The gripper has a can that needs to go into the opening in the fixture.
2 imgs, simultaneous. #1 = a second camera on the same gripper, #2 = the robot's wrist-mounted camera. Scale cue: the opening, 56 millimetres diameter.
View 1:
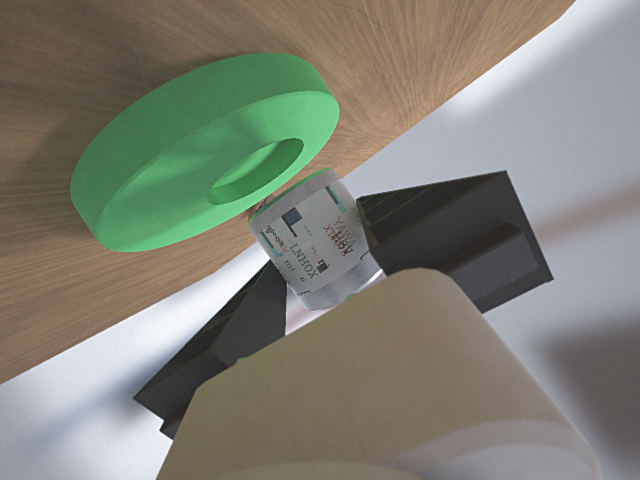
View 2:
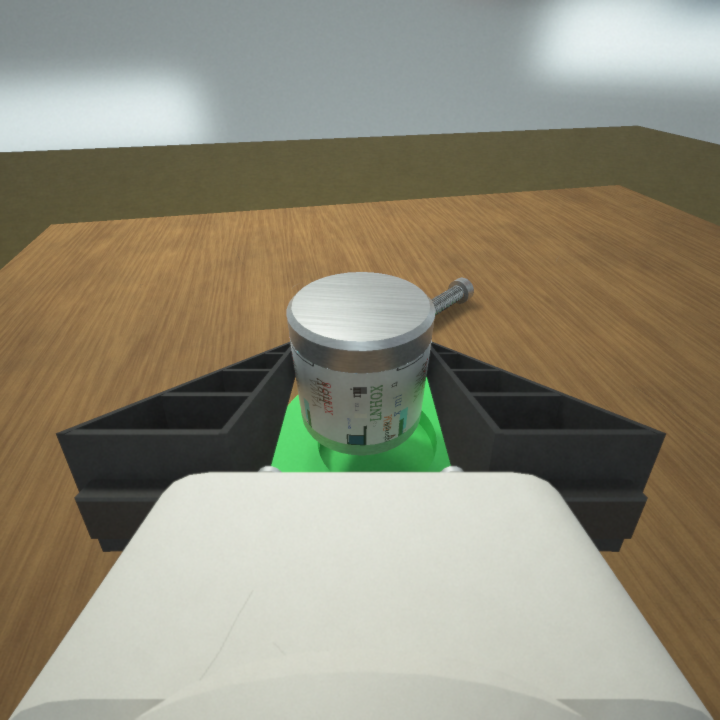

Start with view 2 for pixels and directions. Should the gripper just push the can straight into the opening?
No. Tilt the can's back end 3° closer to the camera, pivoting on its leading end. Move the can 7.3 mm right. Then push it straight in.
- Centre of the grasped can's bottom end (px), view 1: (289, 195)
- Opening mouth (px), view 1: (257, 174)
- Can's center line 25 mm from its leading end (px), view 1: (317, 236)
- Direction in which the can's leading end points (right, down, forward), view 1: [-0.56, -0.82, -0.08]
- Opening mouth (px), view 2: (376, 435)
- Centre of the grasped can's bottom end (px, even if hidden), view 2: (361, 409)
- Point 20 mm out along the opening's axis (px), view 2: (378, 407)
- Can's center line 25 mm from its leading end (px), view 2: (361, 365)
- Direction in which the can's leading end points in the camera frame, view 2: [0.00, 0.78, 0.62]
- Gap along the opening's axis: 18.1 mm
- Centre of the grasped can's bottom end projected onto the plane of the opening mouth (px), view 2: (361, 434)
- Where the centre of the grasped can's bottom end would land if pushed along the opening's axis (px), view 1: (269, 165)
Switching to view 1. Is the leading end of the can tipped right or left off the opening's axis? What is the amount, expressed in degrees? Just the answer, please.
1° left
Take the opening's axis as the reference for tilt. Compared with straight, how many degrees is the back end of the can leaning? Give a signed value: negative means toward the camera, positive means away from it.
+3°
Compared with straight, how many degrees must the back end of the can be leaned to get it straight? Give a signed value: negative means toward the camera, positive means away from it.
-3°
